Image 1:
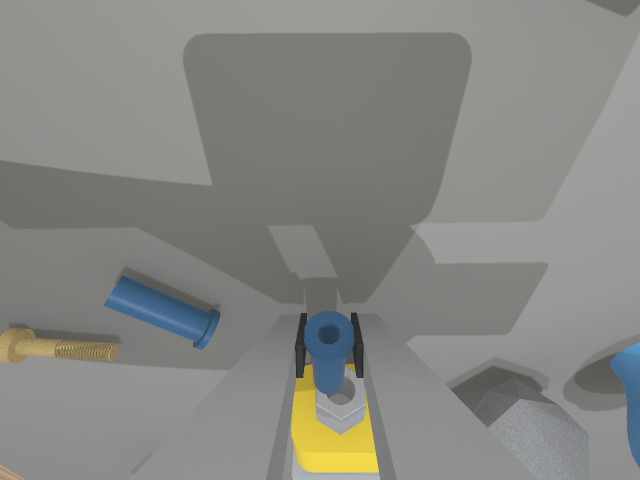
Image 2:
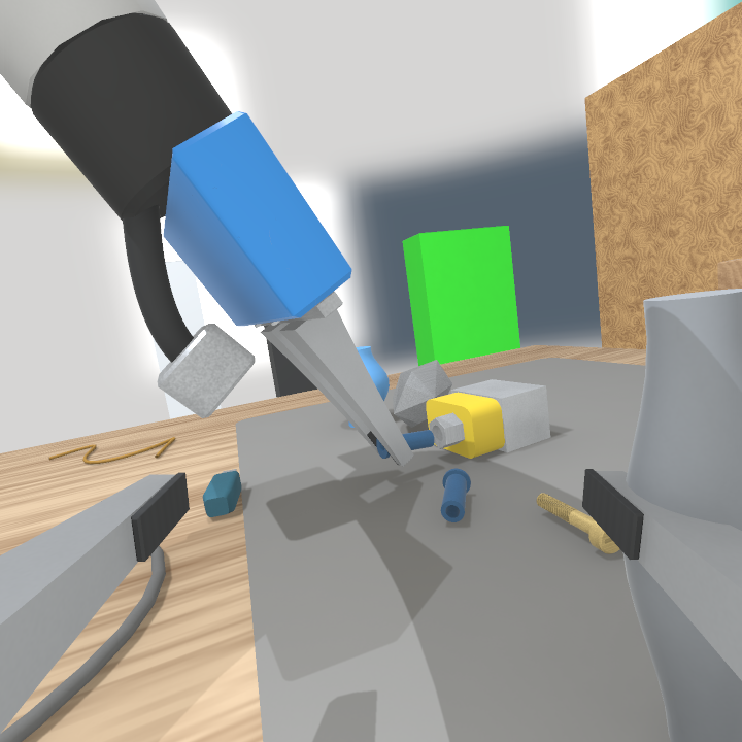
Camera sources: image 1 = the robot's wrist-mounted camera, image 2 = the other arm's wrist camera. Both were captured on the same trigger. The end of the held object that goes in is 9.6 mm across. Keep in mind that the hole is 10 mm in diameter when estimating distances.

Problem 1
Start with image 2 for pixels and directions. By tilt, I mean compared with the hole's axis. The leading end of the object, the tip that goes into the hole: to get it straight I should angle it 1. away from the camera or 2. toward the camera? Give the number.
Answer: 2
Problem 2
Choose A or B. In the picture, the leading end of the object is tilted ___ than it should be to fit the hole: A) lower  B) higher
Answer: A
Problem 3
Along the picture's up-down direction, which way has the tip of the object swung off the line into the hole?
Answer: Downward
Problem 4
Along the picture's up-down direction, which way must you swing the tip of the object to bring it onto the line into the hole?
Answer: Upward
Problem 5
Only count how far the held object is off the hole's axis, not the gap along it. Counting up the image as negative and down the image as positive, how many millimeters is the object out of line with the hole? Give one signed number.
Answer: +1.2 mm
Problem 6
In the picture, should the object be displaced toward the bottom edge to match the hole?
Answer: No
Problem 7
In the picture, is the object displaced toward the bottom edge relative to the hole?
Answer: Yes
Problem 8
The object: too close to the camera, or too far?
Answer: Too close
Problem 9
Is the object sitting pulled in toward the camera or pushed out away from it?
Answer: Pulled in toward the camera, 3.7 mm.
